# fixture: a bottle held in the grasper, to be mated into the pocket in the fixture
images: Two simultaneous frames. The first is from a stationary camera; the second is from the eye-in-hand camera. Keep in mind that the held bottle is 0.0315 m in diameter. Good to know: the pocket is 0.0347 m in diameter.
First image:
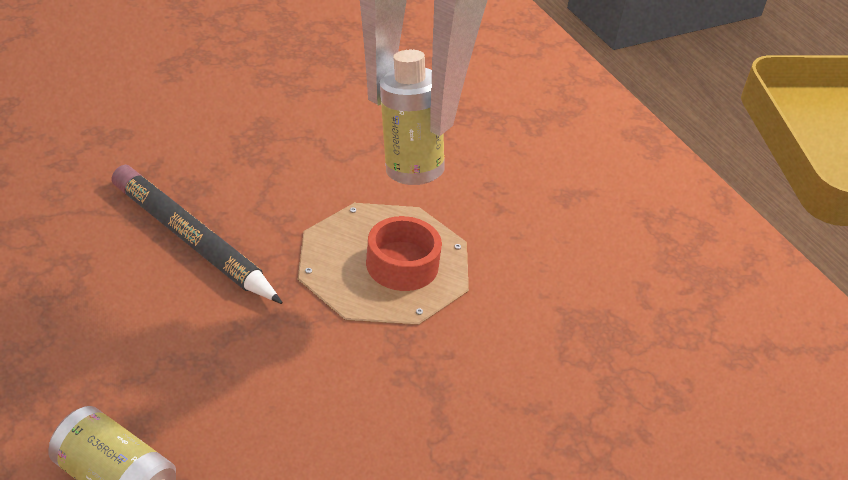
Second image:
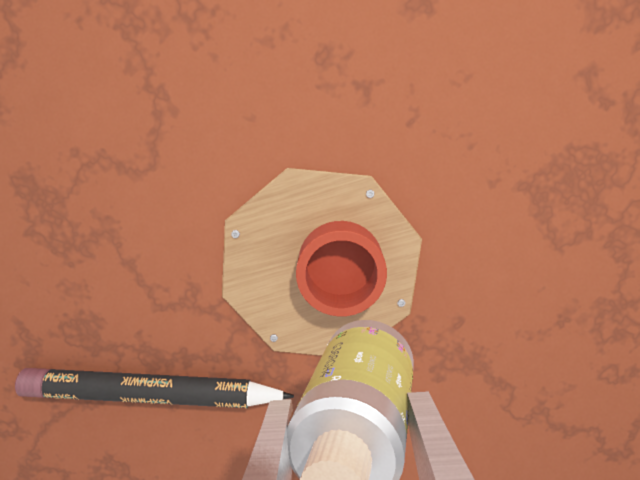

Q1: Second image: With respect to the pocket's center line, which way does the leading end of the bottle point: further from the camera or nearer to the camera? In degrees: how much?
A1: further, 4.0°

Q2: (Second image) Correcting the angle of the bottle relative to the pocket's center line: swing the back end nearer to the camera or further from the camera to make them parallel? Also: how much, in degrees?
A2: further, 4.0°

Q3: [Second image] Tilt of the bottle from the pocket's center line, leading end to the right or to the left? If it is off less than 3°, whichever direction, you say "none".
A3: right

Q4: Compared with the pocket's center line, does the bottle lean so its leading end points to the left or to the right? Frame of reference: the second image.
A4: right

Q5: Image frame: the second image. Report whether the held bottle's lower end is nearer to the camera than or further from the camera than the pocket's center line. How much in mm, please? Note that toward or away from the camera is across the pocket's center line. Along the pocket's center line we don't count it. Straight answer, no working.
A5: further, 10.2 mm

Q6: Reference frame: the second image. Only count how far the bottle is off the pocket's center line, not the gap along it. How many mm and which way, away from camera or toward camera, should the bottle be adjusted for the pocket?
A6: 10.2 mm toward the camera.

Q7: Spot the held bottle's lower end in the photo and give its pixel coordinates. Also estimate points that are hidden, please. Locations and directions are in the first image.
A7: (415, 172)

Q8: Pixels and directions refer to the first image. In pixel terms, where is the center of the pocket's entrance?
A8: (405, 240)

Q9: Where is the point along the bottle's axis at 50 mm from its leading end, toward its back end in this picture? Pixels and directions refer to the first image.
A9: (410, 87)

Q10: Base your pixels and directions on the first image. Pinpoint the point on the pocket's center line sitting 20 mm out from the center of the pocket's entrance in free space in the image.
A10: (407, 215)

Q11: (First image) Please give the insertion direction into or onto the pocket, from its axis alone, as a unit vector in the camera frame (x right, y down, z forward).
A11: [-0.09, 0.73, 0.68]

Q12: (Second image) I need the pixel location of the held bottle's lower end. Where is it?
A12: (369, 358)

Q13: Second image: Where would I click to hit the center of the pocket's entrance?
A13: (341, 275)

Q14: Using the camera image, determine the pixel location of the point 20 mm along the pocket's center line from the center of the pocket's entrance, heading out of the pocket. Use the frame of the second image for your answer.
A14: (342, 290)

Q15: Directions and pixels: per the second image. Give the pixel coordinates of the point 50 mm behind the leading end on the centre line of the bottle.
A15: (345, 444)

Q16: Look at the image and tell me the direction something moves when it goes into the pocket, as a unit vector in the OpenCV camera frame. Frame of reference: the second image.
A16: [0.02, -0.28, 0.96]

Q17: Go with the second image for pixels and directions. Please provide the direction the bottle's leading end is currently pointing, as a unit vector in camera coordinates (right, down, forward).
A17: [0.22, -0.23, 0.95]

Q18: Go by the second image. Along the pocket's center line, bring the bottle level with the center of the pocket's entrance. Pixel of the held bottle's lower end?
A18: (359, 292)

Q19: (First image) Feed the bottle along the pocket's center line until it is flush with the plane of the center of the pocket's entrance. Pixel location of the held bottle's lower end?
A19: (406, 255)

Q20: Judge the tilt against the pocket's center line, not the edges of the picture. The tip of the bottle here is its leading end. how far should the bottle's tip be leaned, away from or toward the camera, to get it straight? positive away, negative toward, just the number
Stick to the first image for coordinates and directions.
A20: +9.1°
